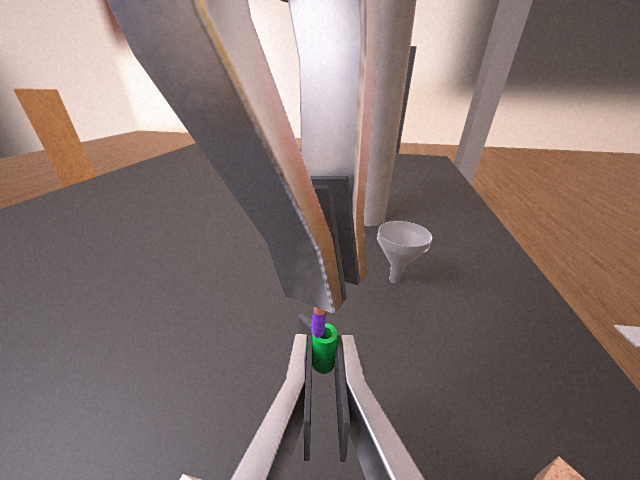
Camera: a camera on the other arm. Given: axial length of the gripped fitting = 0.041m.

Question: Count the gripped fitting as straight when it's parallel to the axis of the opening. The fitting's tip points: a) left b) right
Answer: a
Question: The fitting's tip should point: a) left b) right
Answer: b
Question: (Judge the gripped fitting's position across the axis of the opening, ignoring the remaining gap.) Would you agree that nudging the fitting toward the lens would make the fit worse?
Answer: Yes
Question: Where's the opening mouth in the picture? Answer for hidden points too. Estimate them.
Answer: (324, 332)
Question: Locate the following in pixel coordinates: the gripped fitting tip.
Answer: (317, 334)
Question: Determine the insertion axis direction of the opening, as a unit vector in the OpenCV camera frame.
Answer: [-0.01, 0.85, 0.53]
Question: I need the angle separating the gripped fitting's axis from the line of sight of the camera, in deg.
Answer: 39 deg
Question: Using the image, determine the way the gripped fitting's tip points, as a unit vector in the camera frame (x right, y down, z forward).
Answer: [-0.06, 0.84, 0.54]
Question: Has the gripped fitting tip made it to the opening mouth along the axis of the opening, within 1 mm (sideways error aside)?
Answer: yes
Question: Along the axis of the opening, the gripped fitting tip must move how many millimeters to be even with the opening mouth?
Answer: 0 mm
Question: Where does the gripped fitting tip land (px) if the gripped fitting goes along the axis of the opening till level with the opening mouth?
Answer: (317, 335)
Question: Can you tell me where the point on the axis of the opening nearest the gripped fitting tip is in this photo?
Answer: (324, 332)
